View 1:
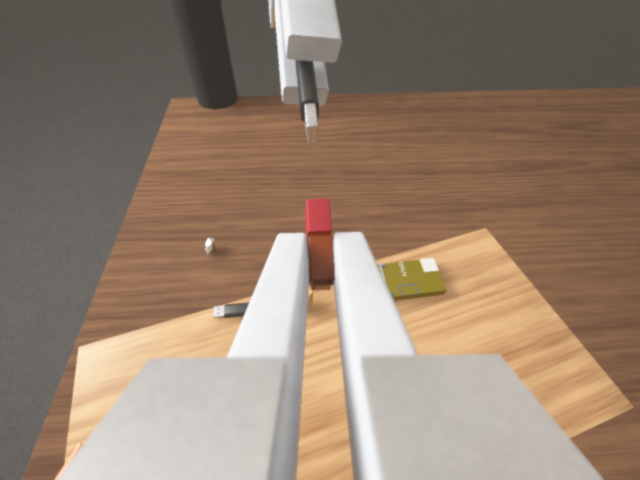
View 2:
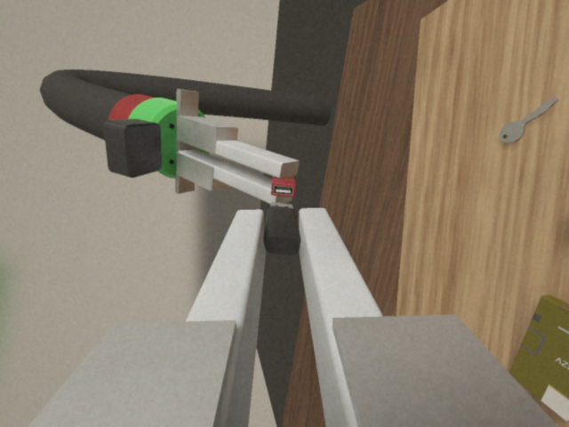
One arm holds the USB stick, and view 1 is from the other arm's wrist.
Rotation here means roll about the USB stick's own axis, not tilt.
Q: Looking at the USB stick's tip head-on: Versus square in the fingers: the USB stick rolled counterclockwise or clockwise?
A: Counterclockwise
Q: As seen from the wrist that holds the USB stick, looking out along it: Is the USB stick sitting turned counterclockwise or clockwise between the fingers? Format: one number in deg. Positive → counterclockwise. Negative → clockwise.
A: -9
